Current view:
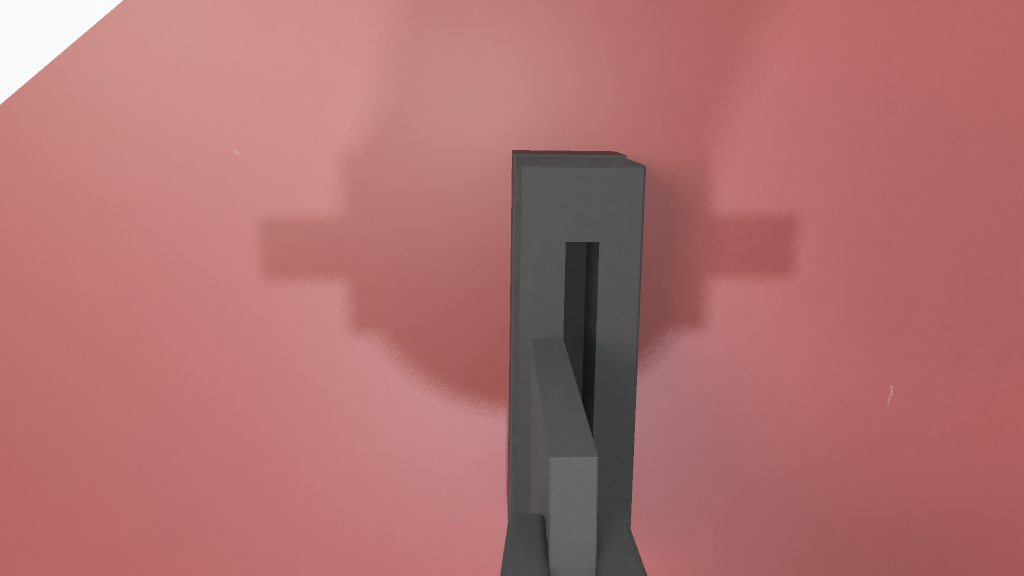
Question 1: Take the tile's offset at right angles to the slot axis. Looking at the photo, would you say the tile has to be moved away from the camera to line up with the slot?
No

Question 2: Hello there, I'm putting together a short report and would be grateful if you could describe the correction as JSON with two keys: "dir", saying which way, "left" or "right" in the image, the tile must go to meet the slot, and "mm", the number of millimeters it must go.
{"dir": "right", "mm": 11}

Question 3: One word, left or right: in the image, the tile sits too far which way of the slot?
left
